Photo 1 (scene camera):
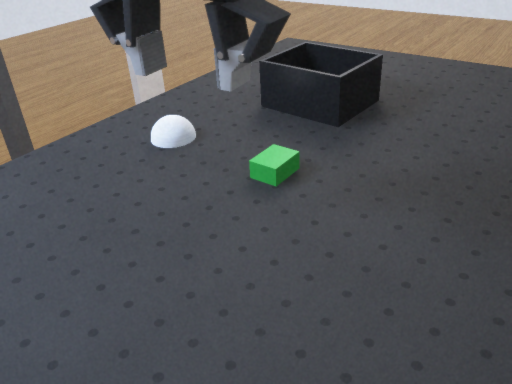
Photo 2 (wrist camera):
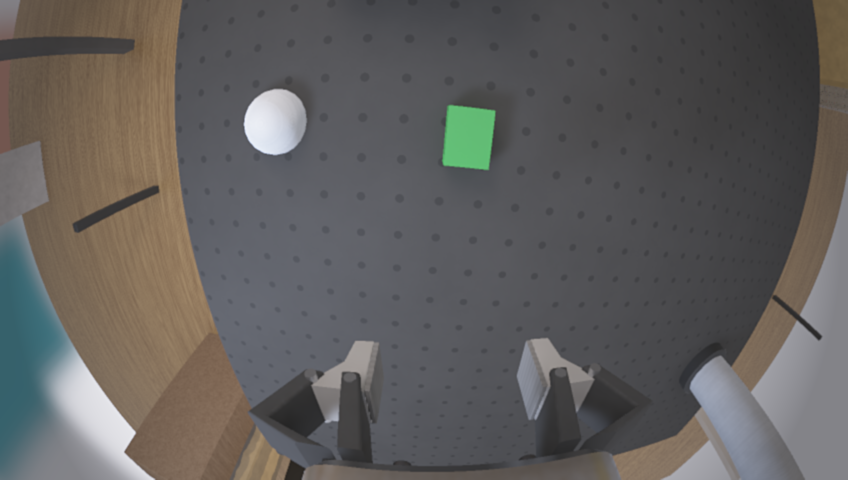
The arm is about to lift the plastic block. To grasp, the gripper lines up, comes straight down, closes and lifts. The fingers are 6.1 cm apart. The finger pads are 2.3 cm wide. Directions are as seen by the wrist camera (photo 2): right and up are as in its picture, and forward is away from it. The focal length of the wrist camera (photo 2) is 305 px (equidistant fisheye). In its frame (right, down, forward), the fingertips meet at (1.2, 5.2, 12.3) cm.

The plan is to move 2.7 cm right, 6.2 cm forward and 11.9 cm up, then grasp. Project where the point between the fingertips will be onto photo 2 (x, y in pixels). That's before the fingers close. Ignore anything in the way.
(484, 136)

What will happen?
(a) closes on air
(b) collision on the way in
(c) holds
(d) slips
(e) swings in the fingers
c

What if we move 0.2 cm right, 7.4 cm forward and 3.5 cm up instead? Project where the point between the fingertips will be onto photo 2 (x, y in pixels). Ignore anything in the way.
(446, 266)

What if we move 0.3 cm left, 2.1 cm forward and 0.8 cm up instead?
(442, 330)

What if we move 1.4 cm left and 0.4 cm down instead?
(420, 369)

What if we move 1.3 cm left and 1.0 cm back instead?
(421, 371)
